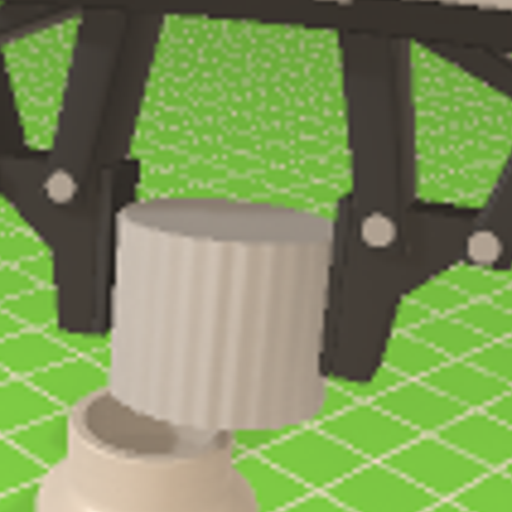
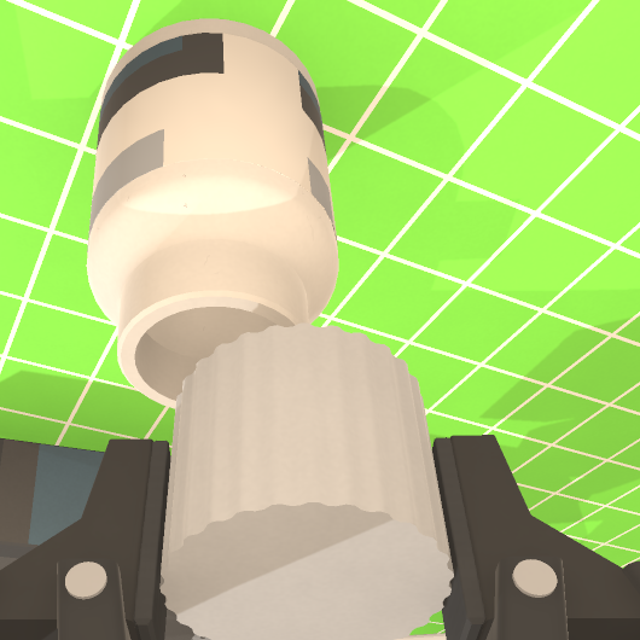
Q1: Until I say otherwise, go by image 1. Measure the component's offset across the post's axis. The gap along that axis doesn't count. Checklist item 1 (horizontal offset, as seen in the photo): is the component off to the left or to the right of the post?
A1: Right
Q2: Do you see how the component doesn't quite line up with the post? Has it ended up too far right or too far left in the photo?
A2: It's ended up too far right.
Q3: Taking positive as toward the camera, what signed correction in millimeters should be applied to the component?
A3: -6 mm
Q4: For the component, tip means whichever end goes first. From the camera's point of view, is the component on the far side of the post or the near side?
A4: The near side
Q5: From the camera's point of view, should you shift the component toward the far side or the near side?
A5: The far side
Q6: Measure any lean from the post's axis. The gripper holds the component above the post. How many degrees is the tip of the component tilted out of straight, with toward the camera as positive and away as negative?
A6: +9°
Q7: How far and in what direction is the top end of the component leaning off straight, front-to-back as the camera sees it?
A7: 9° away from the camera
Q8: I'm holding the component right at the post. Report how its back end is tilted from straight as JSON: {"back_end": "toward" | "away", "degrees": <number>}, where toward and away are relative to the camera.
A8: {"back_end": "away", "degrees": 9}
